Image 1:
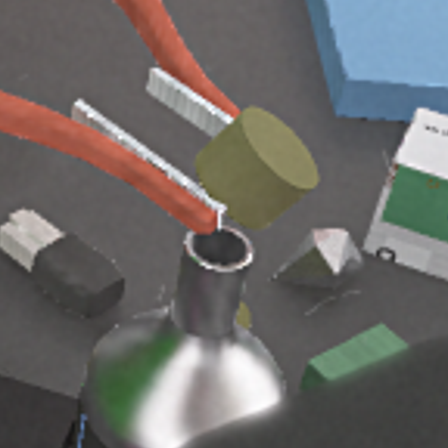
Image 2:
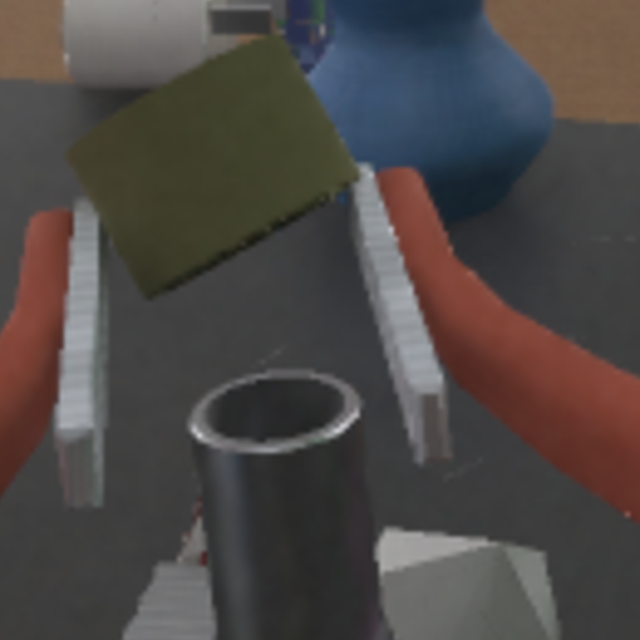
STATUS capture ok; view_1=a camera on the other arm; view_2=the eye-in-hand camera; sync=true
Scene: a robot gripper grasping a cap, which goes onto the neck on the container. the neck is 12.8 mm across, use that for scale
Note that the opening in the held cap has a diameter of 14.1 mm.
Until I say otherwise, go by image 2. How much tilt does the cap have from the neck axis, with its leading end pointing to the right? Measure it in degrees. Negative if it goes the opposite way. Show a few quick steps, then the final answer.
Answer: Leading end at [255, 240]
10 mm back along its center line: [187, 120]
If it were straight, that would be at [240, 108]
The difference has a component of 54.6 px to the left
At about 14.01 px/mm, that's 54.6 / 14.01 = 3.9 mm
Its upper end leans asin(3.9 / 10) = 23° that way, so its leading end points to the right
Final answer: 23
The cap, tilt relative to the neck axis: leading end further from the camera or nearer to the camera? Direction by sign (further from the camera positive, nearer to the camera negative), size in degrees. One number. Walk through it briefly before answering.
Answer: If it were straight, the cap would be seen about 69° from end-on
It's seen about 92° from end-on
Its upper end leans 92 - 69 = 23° further from the camera, so its leading end points nearer to the camera
Final answer: -23
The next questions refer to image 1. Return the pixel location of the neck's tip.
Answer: [218, 246]
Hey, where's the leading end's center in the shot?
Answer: [232, 190]
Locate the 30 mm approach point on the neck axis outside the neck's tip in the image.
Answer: [250, 112]
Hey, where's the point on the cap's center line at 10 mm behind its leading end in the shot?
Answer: [271, 155]
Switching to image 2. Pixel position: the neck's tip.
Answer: [274, 408]
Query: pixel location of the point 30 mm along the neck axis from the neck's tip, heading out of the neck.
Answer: [228, 17]
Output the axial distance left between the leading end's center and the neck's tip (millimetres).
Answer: 13.3
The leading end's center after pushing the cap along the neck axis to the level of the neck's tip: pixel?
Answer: [275, 407]
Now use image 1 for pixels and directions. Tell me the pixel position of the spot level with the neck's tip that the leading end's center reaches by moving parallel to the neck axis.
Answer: [218, 246]
